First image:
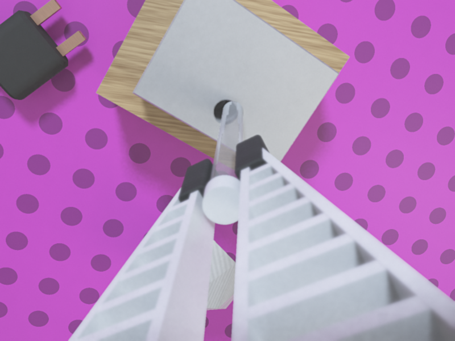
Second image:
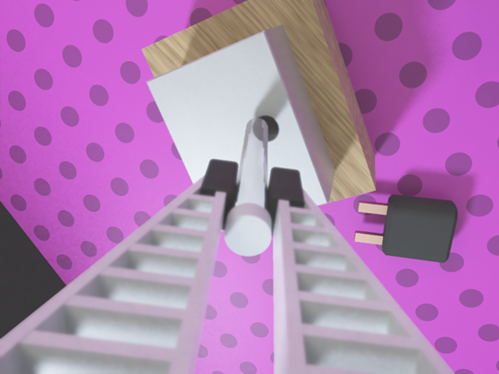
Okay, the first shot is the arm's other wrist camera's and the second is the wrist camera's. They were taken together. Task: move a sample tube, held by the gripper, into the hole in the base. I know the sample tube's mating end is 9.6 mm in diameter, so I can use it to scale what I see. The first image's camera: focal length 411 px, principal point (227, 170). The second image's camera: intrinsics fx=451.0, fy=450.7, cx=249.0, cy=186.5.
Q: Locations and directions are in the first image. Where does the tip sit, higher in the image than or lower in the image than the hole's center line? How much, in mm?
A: higher, 1 mm

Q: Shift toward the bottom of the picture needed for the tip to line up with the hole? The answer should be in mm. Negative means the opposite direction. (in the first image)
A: 1

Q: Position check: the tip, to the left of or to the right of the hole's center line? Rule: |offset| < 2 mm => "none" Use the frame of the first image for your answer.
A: right

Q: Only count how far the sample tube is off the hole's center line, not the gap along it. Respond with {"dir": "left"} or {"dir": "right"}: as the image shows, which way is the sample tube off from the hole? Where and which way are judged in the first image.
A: {"dir": "right"}

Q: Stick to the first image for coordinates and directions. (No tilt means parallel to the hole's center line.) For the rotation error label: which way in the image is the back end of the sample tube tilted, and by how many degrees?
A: Left, 10°

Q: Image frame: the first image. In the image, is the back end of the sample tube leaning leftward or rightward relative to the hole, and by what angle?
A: Leftward, 10°

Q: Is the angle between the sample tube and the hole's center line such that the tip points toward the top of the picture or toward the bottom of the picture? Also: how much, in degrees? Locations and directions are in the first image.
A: up, 6 degrees
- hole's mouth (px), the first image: (225, 112)
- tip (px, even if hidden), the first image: (233, 110)
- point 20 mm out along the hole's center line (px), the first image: (231, 120)
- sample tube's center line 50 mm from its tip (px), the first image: (229, 150)
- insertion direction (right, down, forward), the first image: [-0.14, -0.32, 0.94]
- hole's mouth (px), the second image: (265, 128)
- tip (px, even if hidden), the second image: (256, 128)
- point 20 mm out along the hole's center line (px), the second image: (255, 142)
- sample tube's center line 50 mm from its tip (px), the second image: (253, 173)
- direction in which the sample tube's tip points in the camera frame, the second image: [0.04, -0.41, 0.91]
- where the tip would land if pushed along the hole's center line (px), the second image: (258, 126)
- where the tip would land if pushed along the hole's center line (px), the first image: (232, 109)

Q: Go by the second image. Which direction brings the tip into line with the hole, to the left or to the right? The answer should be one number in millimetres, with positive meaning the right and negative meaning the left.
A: 3
